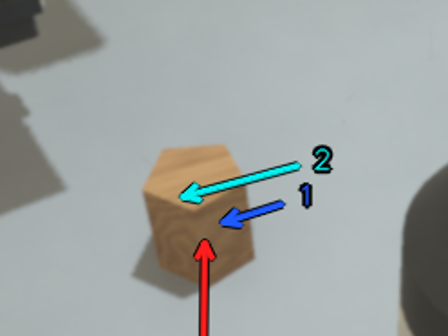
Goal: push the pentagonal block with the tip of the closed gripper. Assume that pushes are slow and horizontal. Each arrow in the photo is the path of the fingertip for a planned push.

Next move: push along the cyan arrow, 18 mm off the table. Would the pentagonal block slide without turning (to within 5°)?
No
